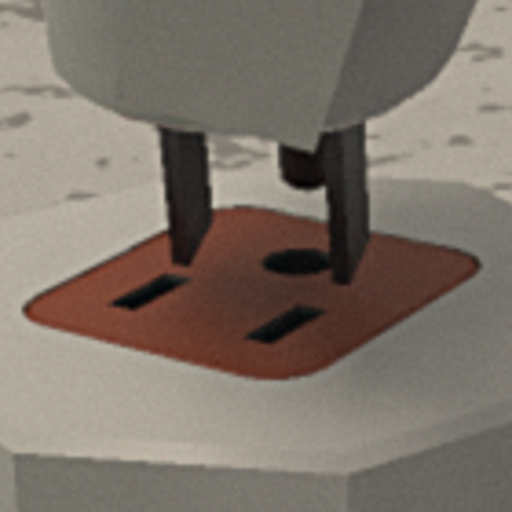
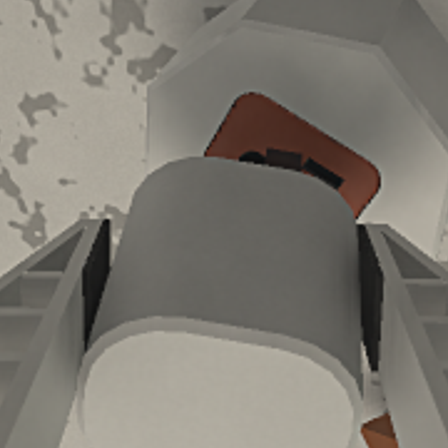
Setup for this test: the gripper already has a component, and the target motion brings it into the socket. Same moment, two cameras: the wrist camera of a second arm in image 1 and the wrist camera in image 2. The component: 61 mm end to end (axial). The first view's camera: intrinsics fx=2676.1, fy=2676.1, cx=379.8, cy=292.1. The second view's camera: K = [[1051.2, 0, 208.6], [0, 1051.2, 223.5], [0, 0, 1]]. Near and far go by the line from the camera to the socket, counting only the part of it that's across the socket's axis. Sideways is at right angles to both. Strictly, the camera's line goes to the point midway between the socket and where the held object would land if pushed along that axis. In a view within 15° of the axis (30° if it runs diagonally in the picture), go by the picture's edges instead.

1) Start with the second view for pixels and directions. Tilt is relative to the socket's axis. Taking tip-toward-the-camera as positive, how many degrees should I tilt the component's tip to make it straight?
6 degrees

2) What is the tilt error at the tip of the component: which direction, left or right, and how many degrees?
Left, 12°

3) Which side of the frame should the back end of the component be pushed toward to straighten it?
Left

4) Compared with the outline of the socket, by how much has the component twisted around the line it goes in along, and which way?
Anticlockwise, 18°.

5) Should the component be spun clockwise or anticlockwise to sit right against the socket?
clockwise

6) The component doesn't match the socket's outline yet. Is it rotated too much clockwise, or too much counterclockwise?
It's rotated too much counterclockwise.

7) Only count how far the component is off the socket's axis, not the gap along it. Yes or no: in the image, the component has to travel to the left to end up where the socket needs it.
No
